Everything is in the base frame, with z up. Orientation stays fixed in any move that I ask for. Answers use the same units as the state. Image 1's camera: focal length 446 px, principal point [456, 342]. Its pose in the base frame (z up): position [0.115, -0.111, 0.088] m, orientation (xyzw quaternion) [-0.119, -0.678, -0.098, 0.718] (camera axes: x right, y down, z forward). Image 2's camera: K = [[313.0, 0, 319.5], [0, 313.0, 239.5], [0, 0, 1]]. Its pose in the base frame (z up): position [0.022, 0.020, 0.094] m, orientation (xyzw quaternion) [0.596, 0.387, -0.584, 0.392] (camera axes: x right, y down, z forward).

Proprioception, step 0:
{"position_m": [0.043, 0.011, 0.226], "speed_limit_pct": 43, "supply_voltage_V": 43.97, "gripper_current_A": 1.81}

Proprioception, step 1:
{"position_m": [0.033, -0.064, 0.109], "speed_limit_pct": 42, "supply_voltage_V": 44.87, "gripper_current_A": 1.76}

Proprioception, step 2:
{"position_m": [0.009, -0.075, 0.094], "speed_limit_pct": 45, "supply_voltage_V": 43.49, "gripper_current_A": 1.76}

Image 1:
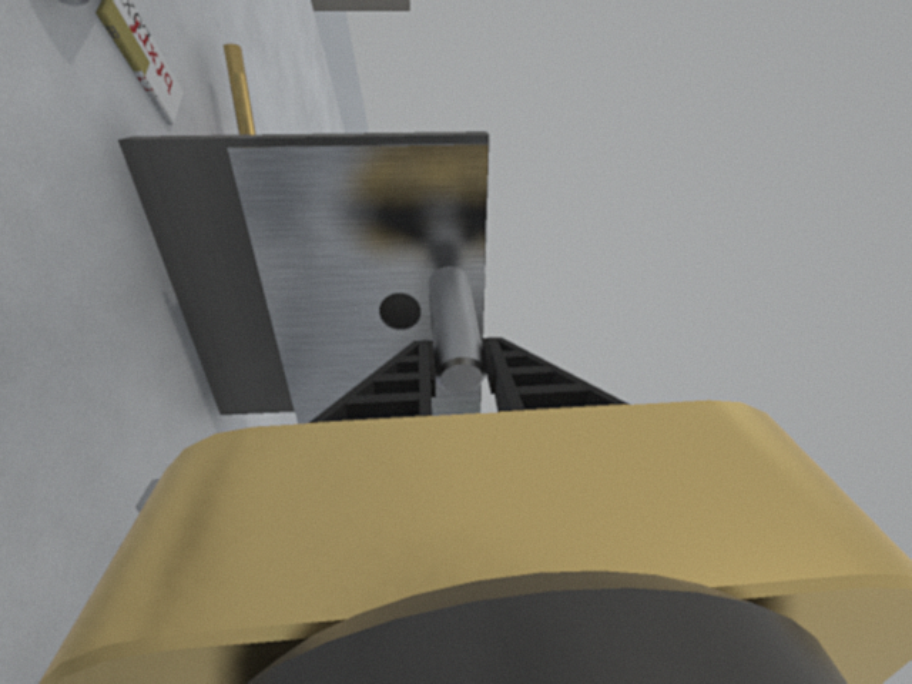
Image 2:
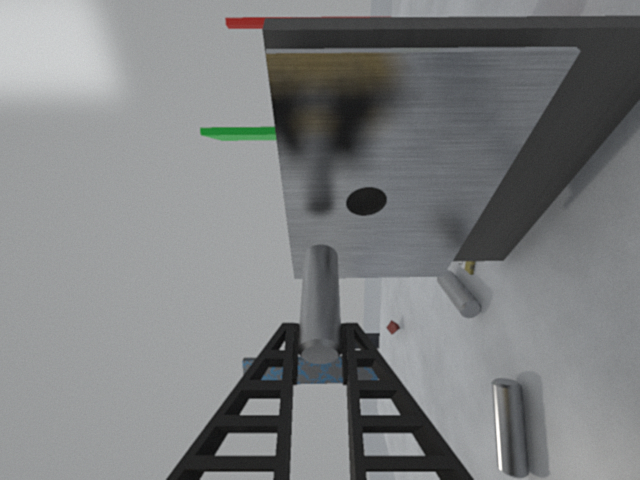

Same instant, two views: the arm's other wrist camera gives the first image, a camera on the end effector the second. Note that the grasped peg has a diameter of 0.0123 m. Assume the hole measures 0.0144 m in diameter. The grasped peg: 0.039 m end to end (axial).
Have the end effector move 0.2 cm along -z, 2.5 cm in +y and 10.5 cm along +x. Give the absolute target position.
[0.114, -0.050, 0.092]
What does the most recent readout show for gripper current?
1.76 A
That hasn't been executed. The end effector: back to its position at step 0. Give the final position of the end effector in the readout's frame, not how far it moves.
[0.043, 0.011, 0.226]
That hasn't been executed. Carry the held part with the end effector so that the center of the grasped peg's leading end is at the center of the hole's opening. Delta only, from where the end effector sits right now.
[-0.015, 0.012, -0.016]
